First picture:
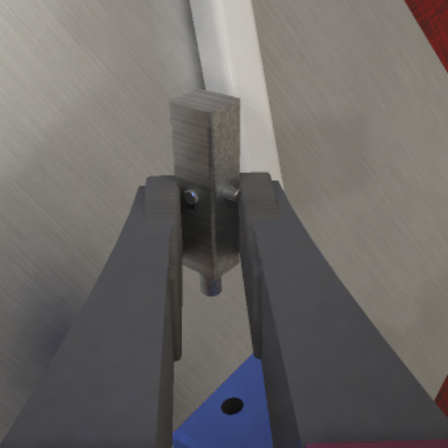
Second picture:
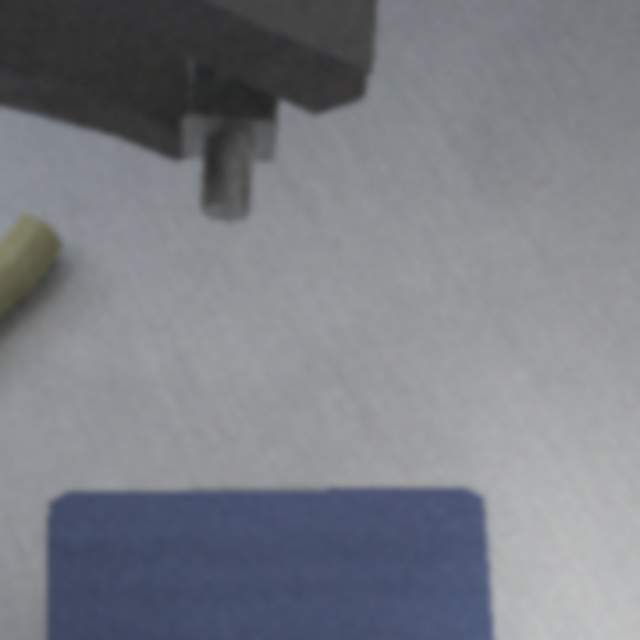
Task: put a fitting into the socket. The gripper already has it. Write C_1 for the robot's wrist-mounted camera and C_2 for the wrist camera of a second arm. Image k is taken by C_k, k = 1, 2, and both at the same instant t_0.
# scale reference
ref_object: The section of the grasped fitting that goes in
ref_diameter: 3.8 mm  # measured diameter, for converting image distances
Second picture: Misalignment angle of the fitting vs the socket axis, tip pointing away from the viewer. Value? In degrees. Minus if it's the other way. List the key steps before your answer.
Tip at [224, 213]
10 mm back along its center line: [234, 83]
If it were straight, that would be at [221, 92]
The difference has a component of 10.6 px toward the viewer
At about 7.37 px/mm, that's 10.6 / 7.37 = 1.4 mm
Its tail end leans asin(1.4 / 10) = 8° that way, so its tip points away from the viewer
Answer: 8

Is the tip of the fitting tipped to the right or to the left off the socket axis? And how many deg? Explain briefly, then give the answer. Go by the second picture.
Tip at [224, 213]
10 mm back along its center line: [234, 83]
If it were straight, that would be at [221, 92]
The difference has a component of 12.4 px to the right
At about 13.54 px/mm, that's 12.4 / 13.54 = 0.9 mm
Its tail end leans asin(0.9 / 10) = 5° that way, so its tip points to the left
Answer: 5° left

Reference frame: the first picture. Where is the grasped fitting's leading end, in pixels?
[210, 290]

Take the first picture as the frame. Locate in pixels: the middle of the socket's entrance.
[232, 406]

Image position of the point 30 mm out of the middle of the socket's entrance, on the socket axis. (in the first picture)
[199, 268]

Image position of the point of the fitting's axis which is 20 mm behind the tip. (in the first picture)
[207, 186]

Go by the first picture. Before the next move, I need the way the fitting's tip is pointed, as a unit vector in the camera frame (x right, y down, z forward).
[0.04, 0.93, 0.37]

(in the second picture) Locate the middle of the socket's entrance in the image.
[218, 546]

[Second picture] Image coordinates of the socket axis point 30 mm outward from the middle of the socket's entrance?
[210, 156]

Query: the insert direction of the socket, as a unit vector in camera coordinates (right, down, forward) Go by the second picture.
[0.02, 0.95, -0.30]

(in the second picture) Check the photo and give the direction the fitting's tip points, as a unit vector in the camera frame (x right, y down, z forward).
[-0.07, 0.98, -0.16]

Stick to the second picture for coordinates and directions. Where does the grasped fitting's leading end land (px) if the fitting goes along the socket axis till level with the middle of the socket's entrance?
[232, 543]

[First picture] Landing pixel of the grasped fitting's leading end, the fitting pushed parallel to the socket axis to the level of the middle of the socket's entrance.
[237, 403]
